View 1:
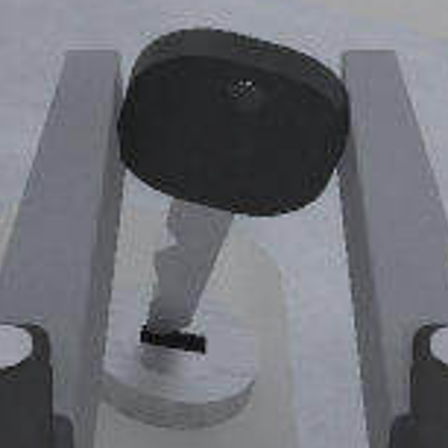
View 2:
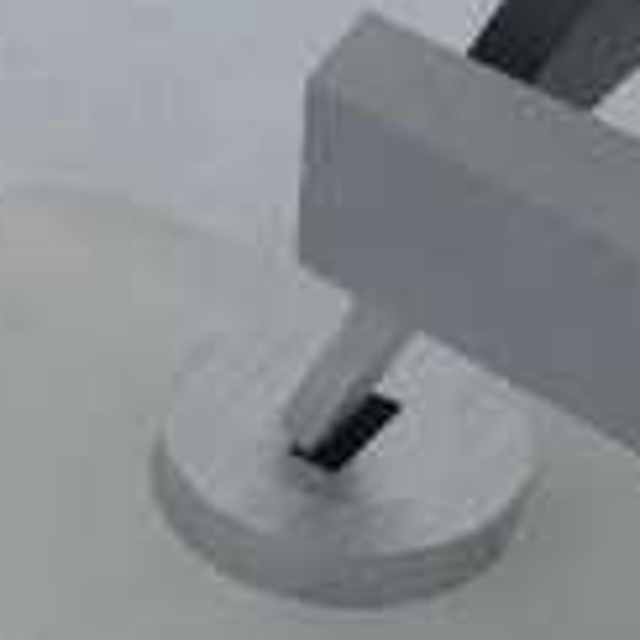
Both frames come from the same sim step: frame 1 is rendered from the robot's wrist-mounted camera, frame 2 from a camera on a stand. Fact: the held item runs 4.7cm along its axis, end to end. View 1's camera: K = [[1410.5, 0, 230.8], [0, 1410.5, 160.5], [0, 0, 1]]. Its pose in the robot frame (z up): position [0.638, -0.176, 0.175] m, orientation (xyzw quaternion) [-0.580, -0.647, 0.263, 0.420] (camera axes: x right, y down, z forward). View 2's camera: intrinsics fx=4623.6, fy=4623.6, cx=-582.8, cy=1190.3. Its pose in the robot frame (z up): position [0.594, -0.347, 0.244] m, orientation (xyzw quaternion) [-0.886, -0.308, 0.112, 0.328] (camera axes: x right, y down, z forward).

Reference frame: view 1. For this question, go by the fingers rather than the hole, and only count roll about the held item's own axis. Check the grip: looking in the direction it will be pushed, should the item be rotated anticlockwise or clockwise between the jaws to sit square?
It should be rotated anticlockwise between the jaws.
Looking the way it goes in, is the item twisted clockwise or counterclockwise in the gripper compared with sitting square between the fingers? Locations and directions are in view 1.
It's twisted clockwise in the gripper.
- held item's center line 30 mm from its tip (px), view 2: [552, 75]
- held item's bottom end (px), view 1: [156, 323]
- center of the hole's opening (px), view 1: [173, 339]
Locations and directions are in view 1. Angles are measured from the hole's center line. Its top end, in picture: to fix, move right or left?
left
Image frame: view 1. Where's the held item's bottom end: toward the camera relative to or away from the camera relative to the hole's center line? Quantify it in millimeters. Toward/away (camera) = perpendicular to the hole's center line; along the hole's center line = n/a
away, 1.3 mm
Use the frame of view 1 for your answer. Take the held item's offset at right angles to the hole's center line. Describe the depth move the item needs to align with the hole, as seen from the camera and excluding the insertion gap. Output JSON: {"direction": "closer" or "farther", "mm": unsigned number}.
{"direction": "closer", "mm": 1.3}
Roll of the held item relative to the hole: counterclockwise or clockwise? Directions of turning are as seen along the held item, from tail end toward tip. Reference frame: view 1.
clockwise
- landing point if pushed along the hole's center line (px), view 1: [155, 327]
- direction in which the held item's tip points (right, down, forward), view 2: [-0.26, 0.46, 0.85]
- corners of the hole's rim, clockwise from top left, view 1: [141, 325], [205, 336], [205, 354], [140, 343]
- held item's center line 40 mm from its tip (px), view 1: [239, 105]
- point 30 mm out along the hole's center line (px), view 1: [235, 122]
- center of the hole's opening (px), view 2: [346, 429]
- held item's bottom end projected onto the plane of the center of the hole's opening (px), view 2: [301, 437]
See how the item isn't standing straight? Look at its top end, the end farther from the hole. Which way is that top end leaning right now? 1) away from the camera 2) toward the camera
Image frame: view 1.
2
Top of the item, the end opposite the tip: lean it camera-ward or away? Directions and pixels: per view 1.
Away
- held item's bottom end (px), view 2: [302, 429]
